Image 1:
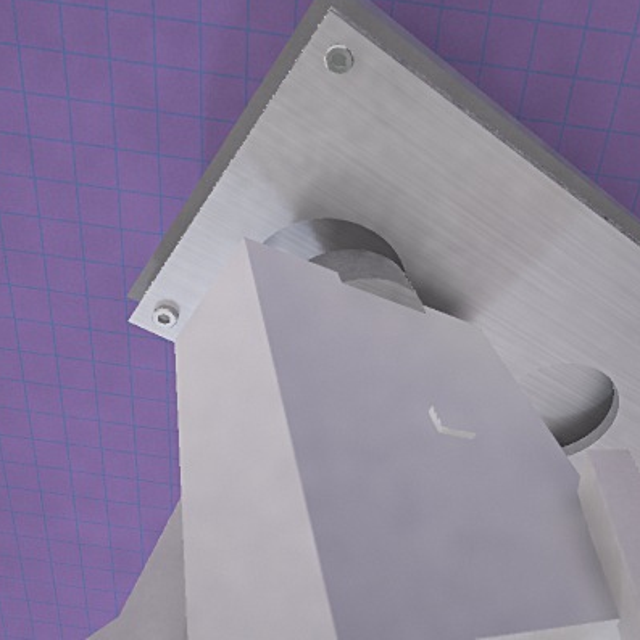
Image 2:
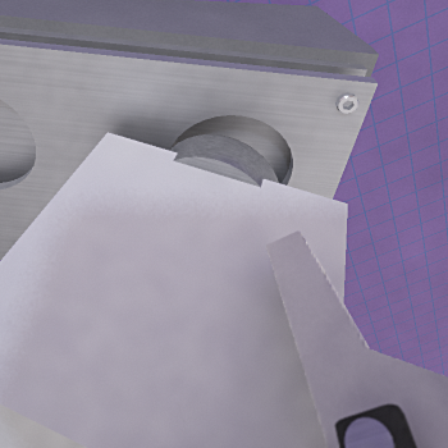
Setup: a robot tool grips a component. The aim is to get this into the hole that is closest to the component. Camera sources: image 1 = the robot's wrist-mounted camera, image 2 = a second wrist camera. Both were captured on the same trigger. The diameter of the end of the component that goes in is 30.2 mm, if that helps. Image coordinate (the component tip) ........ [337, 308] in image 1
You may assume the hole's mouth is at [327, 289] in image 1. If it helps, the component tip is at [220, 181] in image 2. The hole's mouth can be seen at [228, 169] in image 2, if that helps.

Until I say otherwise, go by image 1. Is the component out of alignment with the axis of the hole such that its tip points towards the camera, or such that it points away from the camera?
Towards

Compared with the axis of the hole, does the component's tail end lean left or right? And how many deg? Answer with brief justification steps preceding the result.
Tip at [337, 308]
50 mm back along its center line: [434, 550]
If it were straight, that would be at [325, 547]
The difference has a component of 113.1 px right
At about 7.92 px/mm, that's 113.1 / 7.92 = 14.3 mm
Its tail end leans asin(14.3 / 50) = 17° that way, so its tip points left
Final answer: Right, 17°

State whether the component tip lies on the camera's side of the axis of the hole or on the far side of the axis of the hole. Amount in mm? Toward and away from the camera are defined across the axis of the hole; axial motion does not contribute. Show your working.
Image 1: tip at [337, 308], hole at [327, 289]
Image 2: tip at [220, 181], hole at [228, 169]
Let g be the gap along the axis, d the offset away from image 1's camera, and s the offset to the right in image 1
s ≈ 2.3 mm
In image 1 it looks 3.5 mm out along the axis: 0.54 g + 0.84 d - 0.02 s = 3.5
In image 2 it looks 2.9 mm out along the axis: 0.62 g - 0.76 d + 0.21 s = 2.9
Solving: g = 5.1 mm, d = 1.0 mm
Final answer: Far side, 1.0 mm
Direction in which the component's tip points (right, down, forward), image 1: [-0.37, -0.54, 0.76]
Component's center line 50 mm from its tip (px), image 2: [143, 372]
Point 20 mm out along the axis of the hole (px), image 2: [234, 224]
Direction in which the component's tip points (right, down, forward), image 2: [0.35, -0.53, 0.77]
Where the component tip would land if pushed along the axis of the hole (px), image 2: [219, 169]
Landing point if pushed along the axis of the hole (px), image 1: [338, 294]

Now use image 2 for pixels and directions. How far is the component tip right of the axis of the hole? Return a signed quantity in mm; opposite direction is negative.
-2.5
